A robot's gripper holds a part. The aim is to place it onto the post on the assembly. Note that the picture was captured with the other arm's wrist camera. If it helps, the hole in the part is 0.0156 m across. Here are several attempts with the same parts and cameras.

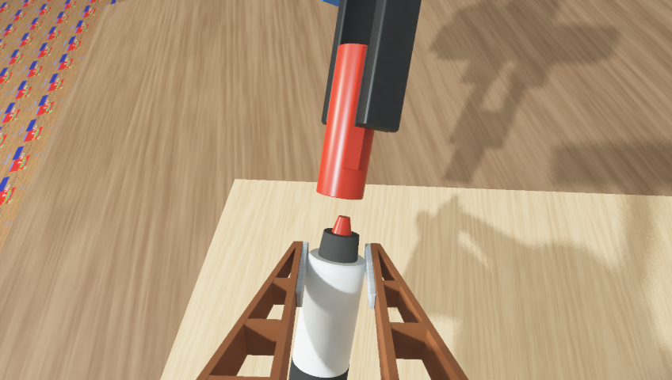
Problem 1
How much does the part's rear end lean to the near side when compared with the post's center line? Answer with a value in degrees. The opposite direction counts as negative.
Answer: 0

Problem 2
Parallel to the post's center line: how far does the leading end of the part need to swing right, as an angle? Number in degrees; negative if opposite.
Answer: 0

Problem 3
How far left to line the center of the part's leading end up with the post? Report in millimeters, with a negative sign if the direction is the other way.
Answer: -3

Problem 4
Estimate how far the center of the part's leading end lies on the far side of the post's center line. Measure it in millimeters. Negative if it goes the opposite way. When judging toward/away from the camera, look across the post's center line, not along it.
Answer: 2

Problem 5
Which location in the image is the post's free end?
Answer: (344, 216)

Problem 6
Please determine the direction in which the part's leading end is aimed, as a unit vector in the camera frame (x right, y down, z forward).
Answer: [-0.16, 0.98, 0.11]

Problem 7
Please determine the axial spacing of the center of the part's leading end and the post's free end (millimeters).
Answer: 7

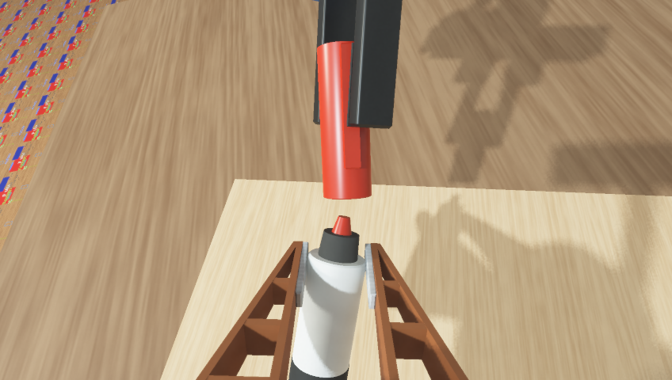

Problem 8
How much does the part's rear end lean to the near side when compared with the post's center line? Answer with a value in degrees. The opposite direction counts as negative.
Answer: 0

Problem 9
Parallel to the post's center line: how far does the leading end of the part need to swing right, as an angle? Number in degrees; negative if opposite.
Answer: -11

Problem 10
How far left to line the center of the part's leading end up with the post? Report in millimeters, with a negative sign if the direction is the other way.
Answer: 0

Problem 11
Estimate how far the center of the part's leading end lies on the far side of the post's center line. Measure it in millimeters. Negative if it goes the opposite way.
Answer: 0

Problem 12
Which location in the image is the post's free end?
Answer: (344, 216)

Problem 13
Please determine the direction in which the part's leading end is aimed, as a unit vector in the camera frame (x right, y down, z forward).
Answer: [0.04, 0.99, 0.10]

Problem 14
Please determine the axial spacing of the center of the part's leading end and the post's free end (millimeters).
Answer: 8

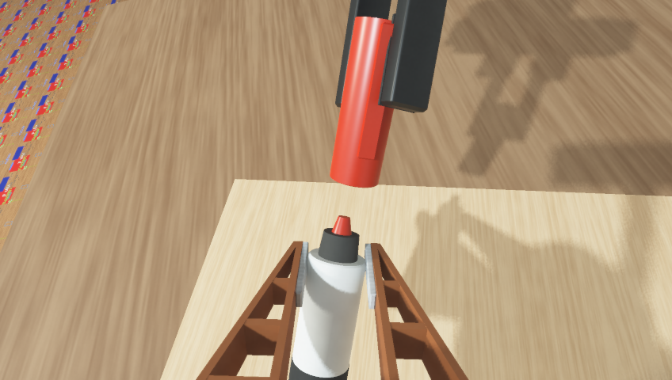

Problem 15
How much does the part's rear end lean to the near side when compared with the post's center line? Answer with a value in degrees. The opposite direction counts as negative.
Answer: 12

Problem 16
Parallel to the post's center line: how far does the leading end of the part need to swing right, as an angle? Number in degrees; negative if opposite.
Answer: 1

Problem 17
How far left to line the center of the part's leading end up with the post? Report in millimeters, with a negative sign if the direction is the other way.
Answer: 1

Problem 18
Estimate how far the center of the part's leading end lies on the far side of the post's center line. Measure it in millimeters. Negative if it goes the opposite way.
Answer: -2

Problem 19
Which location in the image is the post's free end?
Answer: (344, 216)

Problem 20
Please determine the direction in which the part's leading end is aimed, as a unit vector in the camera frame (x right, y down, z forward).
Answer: [-0.16, 0.94, 0.31]

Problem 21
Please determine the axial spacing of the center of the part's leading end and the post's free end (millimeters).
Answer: 14

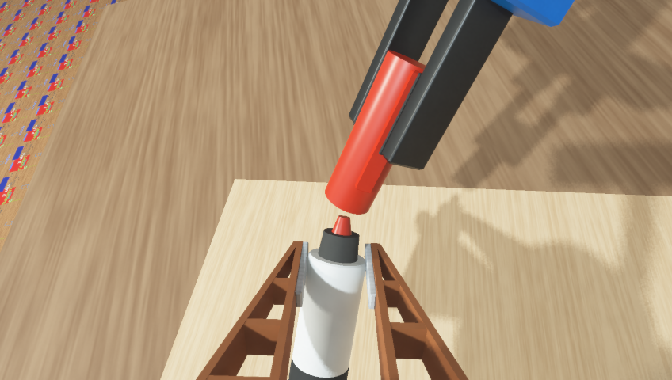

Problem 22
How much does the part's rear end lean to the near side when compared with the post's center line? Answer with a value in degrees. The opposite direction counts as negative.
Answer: 20

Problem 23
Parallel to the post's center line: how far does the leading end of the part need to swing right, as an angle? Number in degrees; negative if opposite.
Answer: 15

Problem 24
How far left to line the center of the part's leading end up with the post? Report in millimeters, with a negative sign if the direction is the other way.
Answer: 0

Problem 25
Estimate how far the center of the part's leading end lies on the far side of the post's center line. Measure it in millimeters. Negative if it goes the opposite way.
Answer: 0

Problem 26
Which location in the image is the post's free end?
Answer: (344, 216)

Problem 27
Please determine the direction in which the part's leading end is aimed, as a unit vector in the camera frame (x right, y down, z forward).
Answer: [-0.38, 0.82, 0.44]

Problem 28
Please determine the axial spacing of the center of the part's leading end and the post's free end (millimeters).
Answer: 6

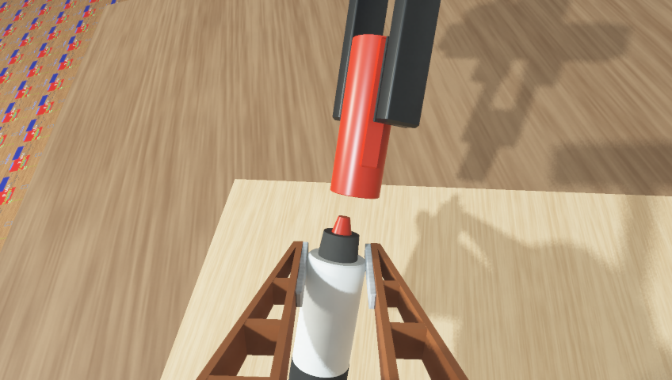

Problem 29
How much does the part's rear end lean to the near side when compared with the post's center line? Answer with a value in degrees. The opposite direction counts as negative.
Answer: 0

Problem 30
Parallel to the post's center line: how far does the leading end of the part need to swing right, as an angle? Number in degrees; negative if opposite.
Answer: 0

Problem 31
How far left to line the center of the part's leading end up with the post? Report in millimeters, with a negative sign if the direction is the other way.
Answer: 2

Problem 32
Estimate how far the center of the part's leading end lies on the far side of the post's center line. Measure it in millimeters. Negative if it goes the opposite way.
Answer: -3

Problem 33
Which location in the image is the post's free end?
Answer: (344, 216)

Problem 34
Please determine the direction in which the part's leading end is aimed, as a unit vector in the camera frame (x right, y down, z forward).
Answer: [-0.15, 0.98, 0.11]

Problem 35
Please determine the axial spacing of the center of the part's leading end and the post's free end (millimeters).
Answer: 9

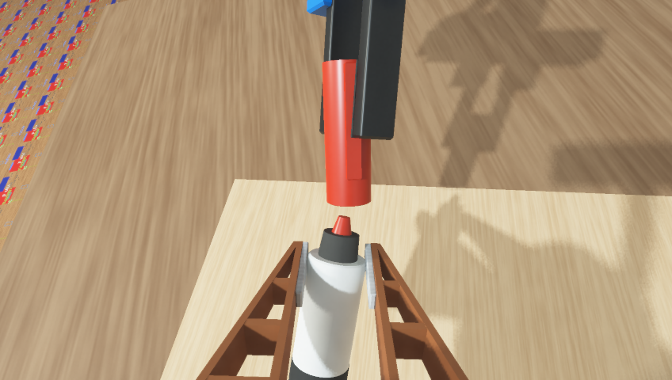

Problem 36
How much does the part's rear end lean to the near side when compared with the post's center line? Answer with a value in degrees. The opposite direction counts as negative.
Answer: 6

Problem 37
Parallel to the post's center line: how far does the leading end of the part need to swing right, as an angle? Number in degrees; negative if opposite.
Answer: -10

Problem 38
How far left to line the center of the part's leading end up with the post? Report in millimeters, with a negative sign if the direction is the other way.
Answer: 1

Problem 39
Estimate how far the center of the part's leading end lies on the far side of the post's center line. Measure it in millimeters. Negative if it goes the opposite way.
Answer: 11

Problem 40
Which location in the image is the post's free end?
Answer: (344, 216)

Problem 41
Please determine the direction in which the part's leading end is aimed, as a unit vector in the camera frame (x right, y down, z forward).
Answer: [0.03, 0.98, 0.21]

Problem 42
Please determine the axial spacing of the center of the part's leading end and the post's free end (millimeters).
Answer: 4

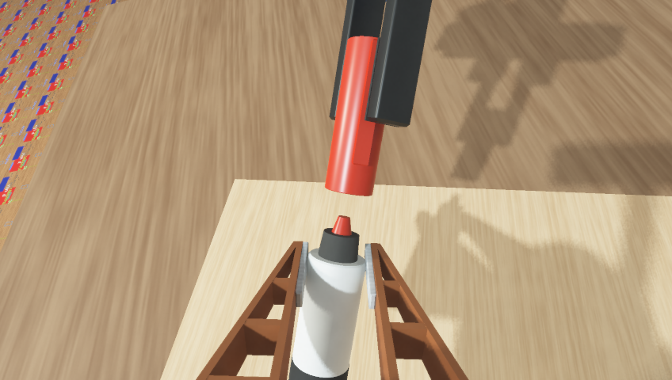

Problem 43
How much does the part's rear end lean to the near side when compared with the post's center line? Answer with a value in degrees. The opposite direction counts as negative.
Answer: 0

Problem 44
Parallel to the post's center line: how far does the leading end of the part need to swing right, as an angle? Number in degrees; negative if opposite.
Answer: 0

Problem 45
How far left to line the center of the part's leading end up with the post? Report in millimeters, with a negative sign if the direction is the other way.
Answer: 0

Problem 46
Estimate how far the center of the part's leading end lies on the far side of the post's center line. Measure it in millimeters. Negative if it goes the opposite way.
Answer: 0

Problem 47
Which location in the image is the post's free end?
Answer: (344, 216)

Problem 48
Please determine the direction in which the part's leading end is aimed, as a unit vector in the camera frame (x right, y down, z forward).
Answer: [-0.16, 0.98, 0.11]

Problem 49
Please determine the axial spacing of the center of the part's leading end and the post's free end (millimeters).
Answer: 10

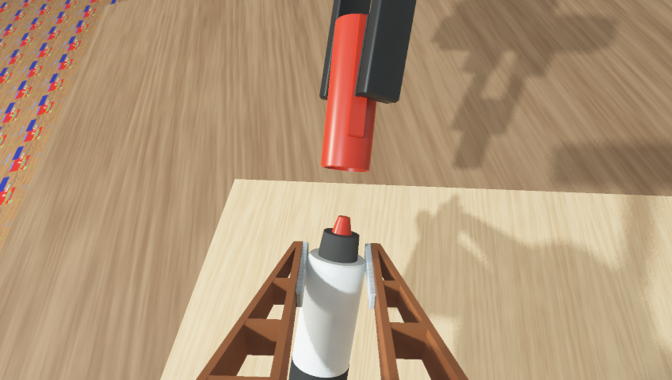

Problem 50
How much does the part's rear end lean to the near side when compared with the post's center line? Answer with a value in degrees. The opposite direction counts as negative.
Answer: -8

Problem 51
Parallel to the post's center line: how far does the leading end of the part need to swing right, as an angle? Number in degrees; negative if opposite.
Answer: -3

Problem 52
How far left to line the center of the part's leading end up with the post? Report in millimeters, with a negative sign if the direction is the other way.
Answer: -2

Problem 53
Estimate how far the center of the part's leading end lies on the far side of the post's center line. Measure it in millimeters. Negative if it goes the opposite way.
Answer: -1

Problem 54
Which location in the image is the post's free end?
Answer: (344, 216)

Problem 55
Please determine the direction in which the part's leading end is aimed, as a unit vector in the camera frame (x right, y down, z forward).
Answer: [-0.10, 0.99, -0.02]

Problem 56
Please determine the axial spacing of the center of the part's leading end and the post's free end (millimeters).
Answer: 17
